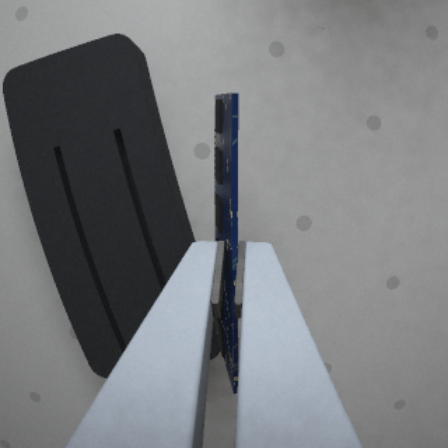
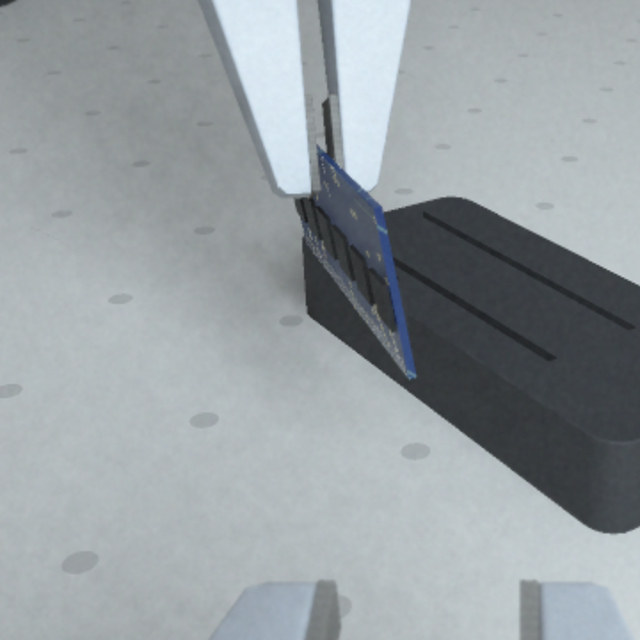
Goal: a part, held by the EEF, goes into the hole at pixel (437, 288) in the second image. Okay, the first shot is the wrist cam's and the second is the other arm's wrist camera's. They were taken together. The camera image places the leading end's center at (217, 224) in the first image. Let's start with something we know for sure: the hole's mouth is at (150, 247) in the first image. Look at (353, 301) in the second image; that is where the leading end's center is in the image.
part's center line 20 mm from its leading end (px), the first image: (225, 244)
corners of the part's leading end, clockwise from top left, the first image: (214, 101), (219, 101), (221, 329), (217, 329)
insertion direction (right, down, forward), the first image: [-0.10, 0.00, 1.00]
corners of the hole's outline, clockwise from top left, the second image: (343, 233), (352, 231), (554, 356), (545, 359)
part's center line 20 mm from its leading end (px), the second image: (334, 217)
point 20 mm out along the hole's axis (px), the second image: (437, 210)
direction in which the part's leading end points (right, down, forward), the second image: [0.13, 0.89, 0.43]
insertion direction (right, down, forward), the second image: [-0.03, 0.90, 0.44]
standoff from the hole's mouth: 5.4 mm
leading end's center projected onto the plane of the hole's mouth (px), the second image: (354, 322)
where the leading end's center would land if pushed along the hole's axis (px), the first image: (217, 221)
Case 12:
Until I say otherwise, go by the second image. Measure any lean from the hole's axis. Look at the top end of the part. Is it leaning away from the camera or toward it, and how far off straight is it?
Away from the camera, 2 degrees
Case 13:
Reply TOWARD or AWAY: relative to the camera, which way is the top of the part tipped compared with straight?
AWAY
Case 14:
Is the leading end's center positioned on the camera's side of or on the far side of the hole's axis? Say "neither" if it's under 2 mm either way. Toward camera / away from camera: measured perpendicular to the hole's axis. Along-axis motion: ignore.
camera's side
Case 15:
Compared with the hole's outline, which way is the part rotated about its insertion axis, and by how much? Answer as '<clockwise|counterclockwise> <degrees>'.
clockwise 15
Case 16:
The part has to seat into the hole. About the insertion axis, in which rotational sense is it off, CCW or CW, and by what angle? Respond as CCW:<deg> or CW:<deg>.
CW:15
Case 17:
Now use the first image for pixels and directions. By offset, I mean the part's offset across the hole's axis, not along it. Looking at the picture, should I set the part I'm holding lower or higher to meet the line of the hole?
lower
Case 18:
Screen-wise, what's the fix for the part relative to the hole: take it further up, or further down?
Take it further down on the screen.
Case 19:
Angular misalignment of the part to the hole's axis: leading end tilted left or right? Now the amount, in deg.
8 degrees left
